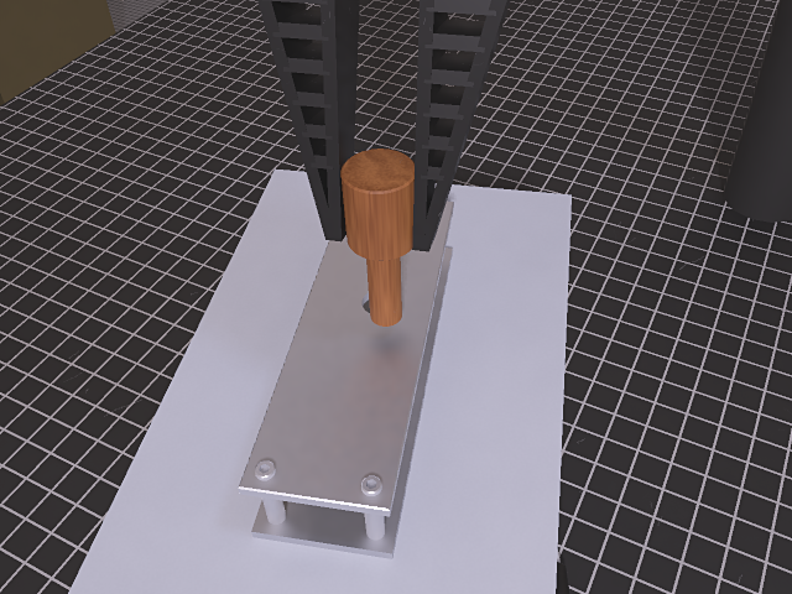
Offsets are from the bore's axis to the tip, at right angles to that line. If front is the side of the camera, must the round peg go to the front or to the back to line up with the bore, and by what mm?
To the back, 12 mm.
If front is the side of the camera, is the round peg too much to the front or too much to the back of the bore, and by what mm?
Too much to the front, 12 mm.
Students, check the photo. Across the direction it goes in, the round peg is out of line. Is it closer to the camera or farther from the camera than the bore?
Closer
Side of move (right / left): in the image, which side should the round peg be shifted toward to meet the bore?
Left
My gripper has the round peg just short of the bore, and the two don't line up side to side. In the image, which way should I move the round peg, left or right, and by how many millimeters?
Left, 2 mm
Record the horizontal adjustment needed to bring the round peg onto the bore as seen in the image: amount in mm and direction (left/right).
2 mm left
